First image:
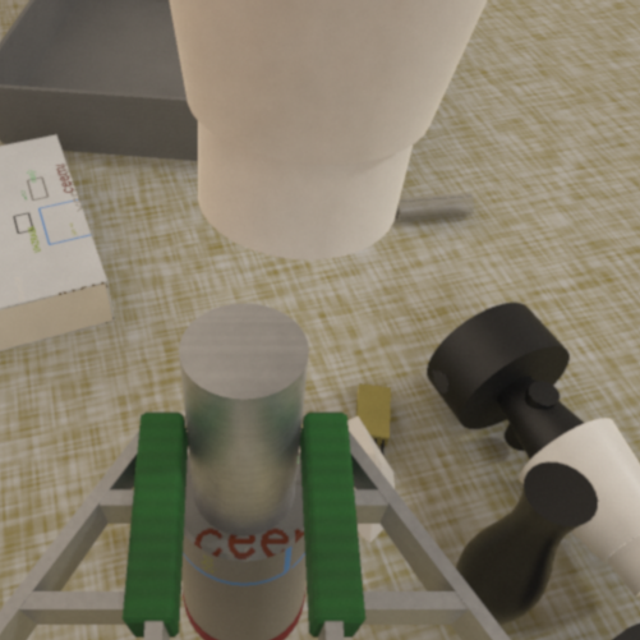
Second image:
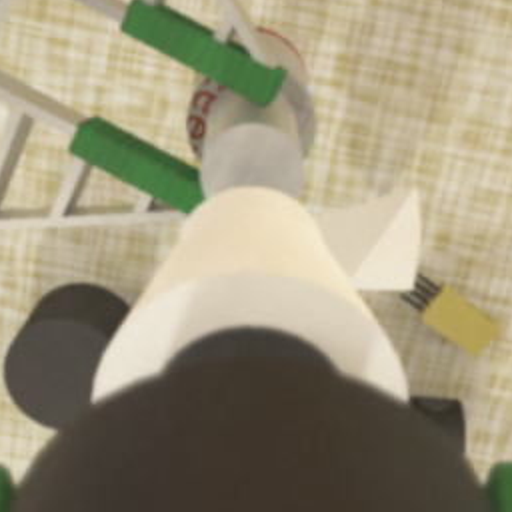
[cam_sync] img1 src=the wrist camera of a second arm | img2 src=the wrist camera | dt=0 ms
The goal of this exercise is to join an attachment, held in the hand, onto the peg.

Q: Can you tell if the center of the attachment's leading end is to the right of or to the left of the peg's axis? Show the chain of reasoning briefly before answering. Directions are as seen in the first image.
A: Leading end at (296, 199), peg at (243, 348)
Gap along the axis ≈ 20.1 mm
Pushed straight on, it lands at (287, 335)
Its miss has a component of 42.9 px to the right
Scale that way ≈ 8.15 px/mm
Offset = 42.9 / 8.15 = 5.3 mm
Answer: right
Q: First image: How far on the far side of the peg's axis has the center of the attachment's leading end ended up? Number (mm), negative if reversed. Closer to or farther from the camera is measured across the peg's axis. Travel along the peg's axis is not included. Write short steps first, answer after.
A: The first image: leading end at (296, 199), peg at (243, 348)
The second image: leading end at (250, 256), peg at (252, 175)
Let g be the gap along the axis, d the offset away from the first image's camera, and s the offset to the right in the first image
s ≈ 5.3 mm
In the first image it looks 15.3 mm out along the axis: 0.68 g + 0.73 d - 0.03 s = 15.3
In the second image it looks -0.5 mm across the axis (right is positive): 0.87 d - 0.5 s = -0.5
Solving: g = 20.1 mm, d = 2.5 mm
Answer: 2.5
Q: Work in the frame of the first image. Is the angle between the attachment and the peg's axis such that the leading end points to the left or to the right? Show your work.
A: Leading end at (296, 199)
10 mm back along its center line: (307, 108)
If it were straight, that would be at (302, 109)
The difference has a component of 5.6 px to the right
At about 10.85 px/mm, that's 5.6 / 10.85 = 0.5 mm
Its back end leans asin(0.5 / 10) = 3° that way, so its leading end points to the left
Answer: left
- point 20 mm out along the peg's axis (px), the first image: (243, 213)
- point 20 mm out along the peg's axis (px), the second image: (253, 215)
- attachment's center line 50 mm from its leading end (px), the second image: (250, 457)
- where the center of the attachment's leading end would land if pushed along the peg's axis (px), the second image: (249, 212)
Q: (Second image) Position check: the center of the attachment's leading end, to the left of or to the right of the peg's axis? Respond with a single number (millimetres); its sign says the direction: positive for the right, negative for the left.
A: -0.5
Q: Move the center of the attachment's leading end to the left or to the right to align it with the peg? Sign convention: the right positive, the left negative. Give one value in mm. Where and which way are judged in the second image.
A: 0.5
